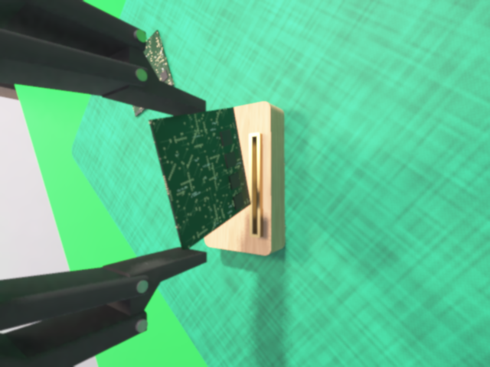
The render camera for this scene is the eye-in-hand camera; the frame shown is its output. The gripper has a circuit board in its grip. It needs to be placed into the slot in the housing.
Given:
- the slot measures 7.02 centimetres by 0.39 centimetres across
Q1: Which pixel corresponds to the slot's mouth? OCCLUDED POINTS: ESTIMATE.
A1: (254, 185)

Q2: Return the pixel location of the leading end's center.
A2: (242, 157)

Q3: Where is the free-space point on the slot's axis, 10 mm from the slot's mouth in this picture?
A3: (246, 185)

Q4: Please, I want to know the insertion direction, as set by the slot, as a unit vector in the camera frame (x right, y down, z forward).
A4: [0.55, 0.00, 0.83]

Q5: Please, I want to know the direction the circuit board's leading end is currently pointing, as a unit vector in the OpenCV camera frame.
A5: [0.53, -0.30, 0.80]

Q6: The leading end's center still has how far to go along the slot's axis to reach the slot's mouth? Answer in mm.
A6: 13.0 mm

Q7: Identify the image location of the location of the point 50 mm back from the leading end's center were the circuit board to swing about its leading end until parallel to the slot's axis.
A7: (189, 150)

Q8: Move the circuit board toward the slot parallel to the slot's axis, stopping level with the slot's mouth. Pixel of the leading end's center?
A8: (252, 159)

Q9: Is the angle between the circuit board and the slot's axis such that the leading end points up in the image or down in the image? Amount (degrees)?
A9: Up, 18°

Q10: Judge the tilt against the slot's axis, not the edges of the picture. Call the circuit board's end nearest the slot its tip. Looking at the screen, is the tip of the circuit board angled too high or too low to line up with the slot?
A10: Too high

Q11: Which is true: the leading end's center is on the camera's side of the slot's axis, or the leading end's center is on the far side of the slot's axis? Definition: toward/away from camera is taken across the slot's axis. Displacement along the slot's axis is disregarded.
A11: Far side

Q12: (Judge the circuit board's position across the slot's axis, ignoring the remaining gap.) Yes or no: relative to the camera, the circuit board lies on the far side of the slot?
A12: Yes

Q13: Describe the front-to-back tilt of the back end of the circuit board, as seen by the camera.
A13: Leaning toward the camera

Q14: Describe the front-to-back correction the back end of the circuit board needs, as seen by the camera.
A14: Leaning away from the camera

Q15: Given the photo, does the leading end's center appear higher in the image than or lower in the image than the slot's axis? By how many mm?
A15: Higher, 18.7 mm

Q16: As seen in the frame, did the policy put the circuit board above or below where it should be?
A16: Above
